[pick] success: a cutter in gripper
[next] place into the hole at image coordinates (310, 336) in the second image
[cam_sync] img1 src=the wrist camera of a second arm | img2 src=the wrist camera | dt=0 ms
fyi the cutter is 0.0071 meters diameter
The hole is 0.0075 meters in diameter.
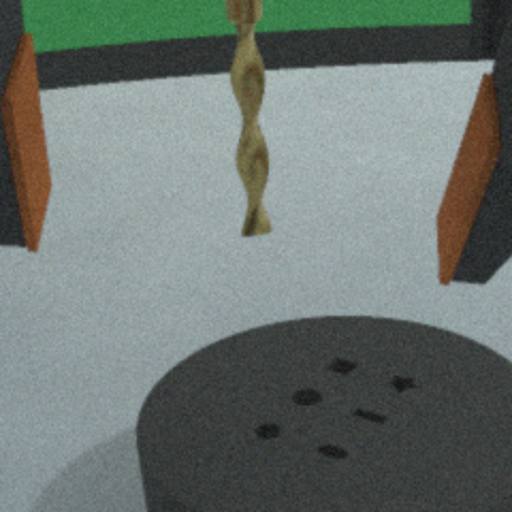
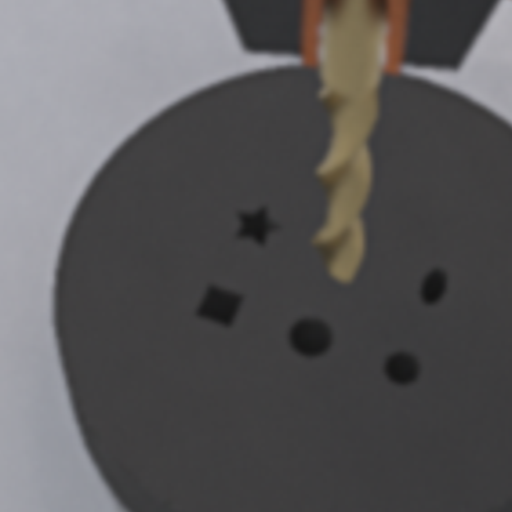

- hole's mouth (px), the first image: (306, 397)
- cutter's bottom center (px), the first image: (256, 232)
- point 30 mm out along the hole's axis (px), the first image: (302, 281)
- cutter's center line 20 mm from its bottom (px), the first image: (251, 144)
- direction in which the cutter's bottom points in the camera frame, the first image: [0.03, 0.84, 0.55]
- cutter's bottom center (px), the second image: (336, 262)
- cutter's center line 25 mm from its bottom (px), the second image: (343, 169)
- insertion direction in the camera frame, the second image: [-0.11, 0.45, 0.89]
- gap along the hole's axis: 42.2 mm
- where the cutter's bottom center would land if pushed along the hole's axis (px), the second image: (326, 385)
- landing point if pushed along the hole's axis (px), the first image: (267, 400)
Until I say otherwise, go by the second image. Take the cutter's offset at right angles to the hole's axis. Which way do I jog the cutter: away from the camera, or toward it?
away
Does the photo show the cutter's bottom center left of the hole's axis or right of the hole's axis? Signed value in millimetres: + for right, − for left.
+3.2
